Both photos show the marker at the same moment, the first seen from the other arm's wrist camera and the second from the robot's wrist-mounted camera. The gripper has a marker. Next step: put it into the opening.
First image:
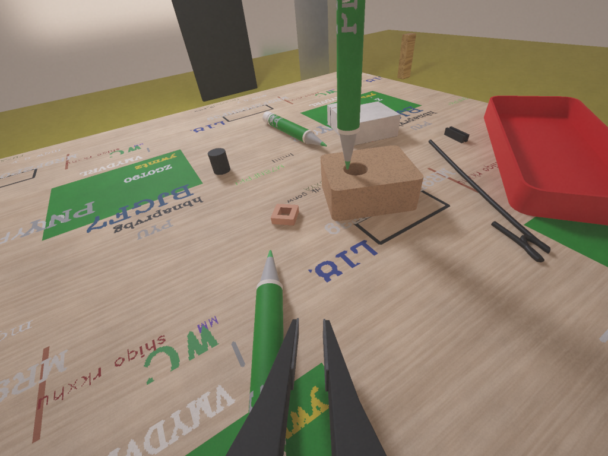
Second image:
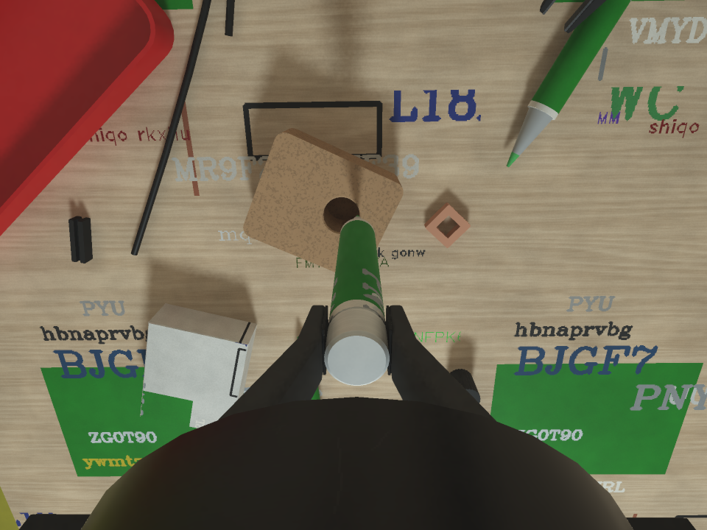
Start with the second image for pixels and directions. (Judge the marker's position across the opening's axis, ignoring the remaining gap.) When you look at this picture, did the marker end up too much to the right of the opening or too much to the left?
right
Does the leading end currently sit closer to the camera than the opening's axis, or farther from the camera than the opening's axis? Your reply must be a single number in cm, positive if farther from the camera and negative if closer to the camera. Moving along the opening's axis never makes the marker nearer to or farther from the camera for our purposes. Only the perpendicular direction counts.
-0.1
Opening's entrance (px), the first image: (355, 168)
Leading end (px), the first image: (347, 169)
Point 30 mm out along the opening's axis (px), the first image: (357, 136)
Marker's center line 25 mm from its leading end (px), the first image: (348, 142)
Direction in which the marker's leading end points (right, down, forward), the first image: [0.08, 0.75, 0.66]
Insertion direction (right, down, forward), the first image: [0.09, 0.75, 0.66]
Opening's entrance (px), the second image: (341, 215)
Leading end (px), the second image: (357, 216)
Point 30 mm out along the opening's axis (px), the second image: (339, 230)
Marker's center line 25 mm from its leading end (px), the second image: (357, 229)
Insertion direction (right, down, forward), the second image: [0.01, -0.37, 0.93]
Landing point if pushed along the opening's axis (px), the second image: (357, 215)
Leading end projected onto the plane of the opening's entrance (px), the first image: (347, 172)
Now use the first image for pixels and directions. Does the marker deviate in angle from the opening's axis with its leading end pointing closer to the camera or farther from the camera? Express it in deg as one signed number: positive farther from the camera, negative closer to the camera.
0
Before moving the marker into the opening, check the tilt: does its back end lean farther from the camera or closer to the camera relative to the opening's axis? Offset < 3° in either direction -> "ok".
ok
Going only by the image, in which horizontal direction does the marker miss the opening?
Leftward
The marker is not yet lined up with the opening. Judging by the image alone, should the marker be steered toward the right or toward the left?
Toward the right
